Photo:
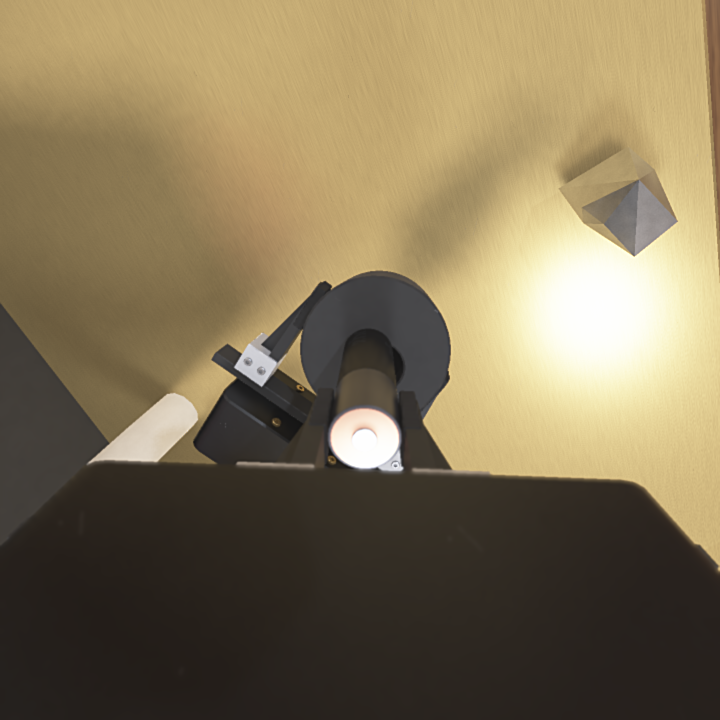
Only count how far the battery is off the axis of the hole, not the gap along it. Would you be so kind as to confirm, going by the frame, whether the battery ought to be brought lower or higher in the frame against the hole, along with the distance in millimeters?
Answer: Lower, 7.9 mm
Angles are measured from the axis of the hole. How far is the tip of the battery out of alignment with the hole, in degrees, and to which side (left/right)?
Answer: 3 degrees, left
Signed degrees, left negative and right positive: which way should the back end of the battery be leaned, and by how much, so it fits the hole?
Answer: -3°
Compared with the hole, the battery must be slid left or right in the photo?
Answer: Right
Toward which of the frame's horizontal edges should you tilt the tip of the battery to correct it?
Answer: Toward the bottom edge
